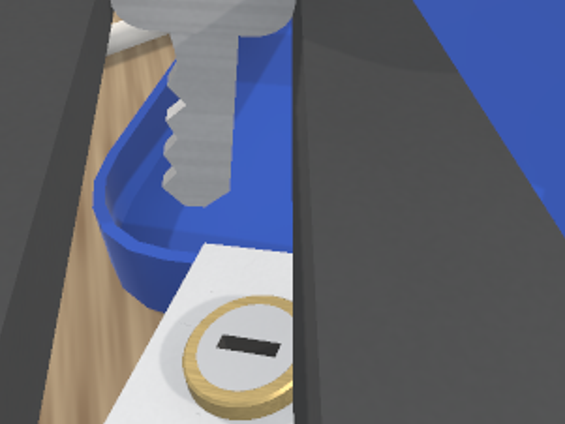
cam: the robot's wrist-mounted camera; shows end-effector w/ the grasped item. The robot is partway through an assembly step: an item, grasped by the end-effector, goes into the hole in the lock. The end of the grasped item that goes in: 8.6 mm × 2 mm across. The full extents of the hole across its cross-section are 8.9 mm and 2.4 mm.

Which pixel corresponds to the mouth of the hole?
[248, 345]

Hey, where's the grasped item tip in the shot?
[195, 200]

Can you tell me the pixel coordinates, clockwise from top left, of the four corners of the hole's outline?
[222, 334], [281, 343], [275, 357], [215, 348]

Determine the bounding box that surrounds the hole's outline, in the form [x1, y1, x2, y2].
[215, 334, 281, 357]

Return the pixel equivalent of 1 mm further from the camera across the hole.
5.6

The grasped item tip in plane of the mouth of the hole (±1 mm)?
no

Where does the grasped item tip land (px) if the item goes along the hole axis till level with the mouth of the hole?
[242, 356]

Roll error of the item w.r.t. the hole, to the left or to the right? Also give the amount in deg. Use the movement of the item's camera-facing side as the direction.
right, 20.0°

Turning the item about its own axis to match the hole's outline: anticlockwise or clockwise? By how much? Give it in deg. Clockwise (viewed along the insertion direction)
clockwise, 20.0°

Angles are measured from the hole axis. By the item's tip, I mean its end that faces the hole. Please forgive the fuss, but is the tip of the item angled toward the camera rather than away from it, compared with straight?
No

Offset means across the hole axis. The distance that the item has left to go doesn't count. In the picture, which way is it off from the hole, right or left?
left

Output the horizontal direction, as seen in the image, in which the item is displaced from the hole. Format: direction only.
left

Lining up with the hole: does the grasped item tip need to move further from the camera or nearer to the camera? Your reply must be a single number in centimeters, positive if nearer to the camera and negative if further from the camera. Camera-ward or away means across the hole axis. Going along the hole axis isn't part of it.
-0.13

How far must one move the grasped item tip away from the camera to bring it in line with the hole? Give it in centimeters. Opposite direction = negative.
0.13

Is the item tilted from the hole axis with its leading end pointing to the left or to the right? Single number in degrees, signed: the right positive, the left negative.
-13.5
